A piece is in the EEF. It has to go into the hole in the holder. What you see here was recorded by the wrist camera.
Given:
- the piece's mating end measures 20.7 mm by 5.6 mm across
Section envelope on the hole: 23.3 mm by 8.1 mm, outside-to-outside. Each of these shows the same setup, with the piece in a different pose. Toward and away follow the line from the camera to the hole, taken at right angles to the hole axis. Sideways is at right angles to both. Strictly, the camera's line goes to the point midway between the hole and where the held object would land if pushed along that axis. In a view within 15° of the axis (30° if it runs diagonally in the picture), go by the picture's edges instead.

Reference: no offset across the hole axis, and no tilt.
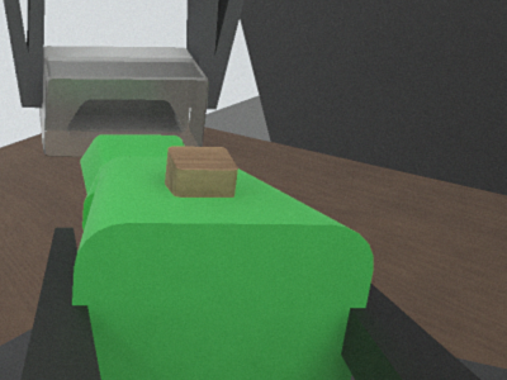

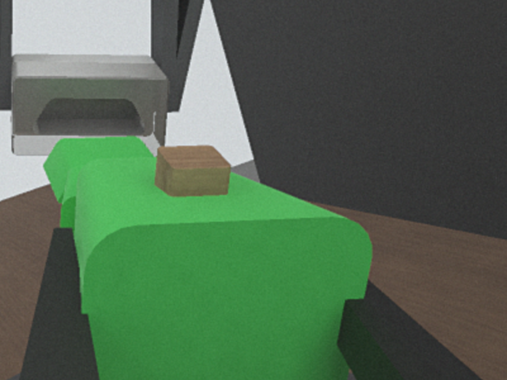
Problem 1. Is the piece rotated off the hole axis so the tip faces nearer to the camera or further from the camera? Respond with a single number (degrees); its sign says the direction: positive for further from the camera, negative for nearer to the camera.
-6
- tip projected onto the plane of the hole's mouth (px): (86, 117)

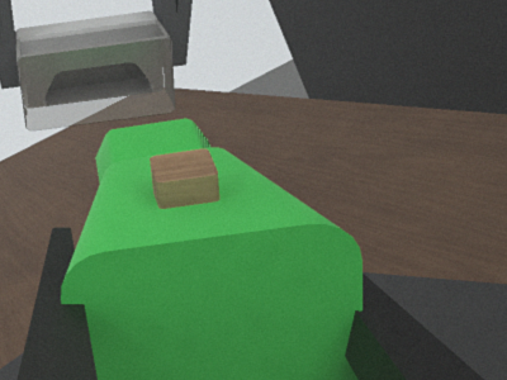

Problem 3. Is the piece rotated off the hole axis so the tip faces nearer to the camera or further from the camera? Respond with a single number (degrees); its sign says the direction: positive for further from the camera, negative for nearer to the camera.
-2
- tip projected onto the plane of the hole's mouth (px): (130, 90)

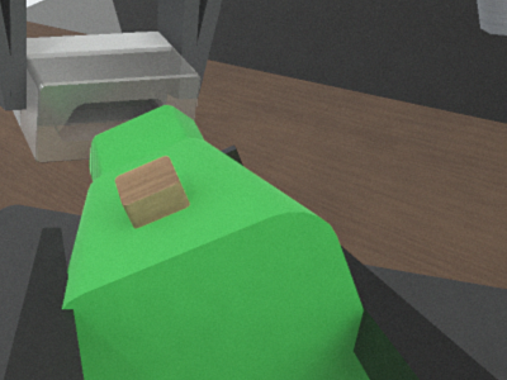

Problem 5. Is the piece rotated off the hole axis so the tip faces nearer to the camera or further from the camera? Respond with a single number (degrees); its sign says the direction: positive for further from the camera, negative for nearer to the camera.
8
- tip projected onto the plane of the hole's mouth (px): (117, 106)

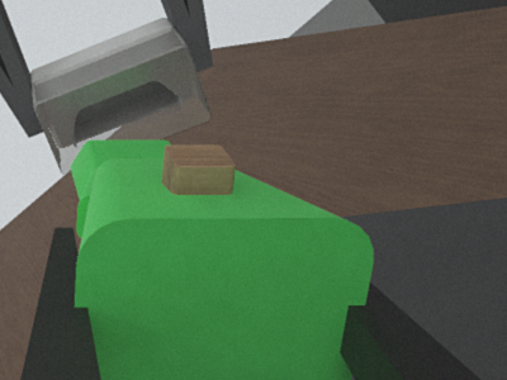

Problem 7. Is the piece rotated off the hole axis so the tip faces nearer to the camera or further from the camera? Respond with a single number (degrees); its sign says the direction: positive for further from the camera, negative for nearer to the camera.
1
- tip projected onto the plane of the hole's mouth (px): (116, 124)

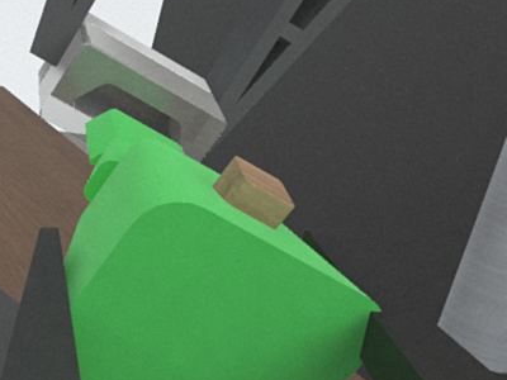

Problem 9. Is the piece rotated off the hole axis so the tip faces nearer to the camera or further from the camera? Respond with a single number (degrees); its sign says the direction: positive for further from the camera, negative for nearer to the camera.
0
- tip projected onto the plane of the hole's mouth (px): (135, 123)

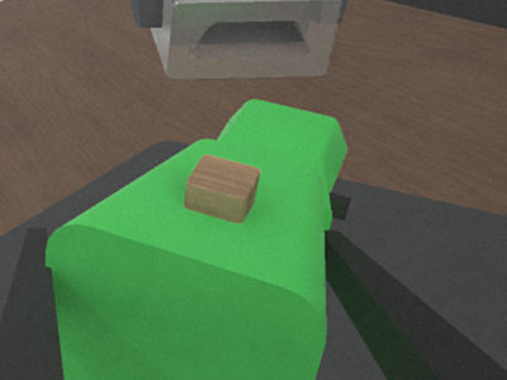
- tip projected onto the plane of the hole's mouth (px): (256, 56)

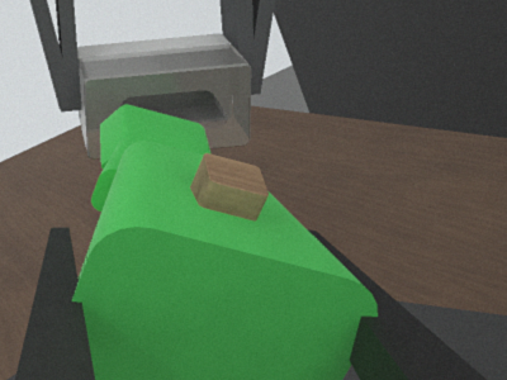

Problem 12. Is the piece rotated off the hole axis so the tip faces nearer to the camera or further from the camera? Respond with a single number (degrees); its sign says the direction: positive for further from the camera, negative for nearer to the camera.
-3
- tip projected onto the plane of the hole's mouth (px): (147, 103)
